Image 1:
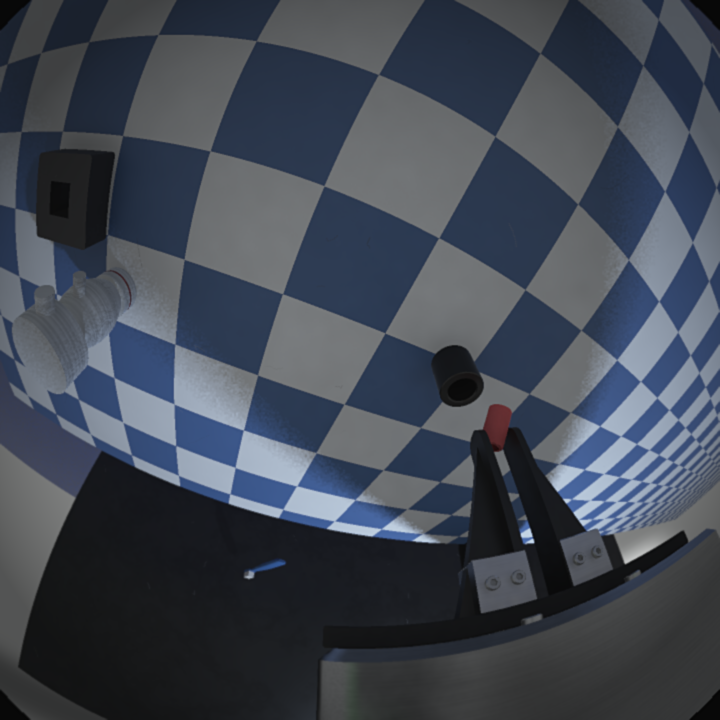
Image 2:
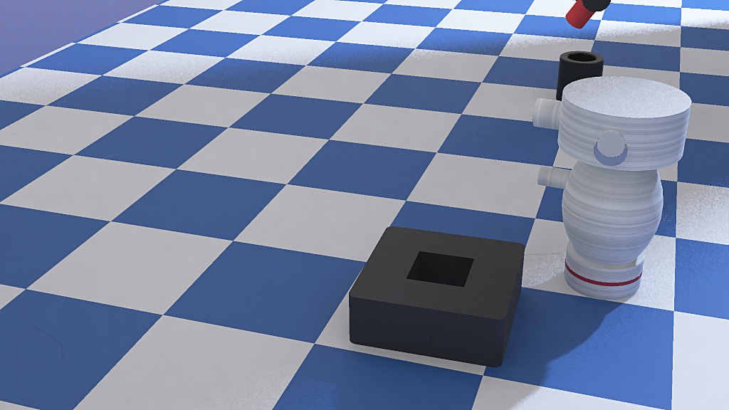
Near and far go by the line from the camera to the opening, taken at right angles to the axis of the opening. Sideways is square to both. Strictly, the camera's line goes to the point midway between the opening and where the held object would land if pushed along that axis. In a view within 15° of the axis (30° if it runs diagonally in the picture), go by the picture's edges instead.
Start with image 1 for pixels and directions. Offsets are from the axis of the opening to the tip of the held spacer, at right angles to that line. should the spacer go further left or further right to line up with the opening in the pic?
further left

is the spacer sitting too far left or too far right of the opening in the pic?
too far right

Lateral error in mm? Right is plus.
12.1 mm

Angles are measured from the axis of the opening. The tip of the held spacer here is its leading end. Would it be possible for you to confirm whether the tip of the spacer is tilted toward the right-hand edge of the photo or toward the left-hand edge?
It is tilted toward the right-hand edge.

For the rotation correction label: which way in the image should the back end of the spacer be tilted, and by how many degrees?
Right, 34°

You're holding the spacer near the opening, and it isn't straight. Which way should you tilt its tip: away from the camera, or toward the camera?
away

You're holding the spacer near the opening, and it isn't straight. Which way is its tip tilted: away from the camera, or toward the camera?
toward
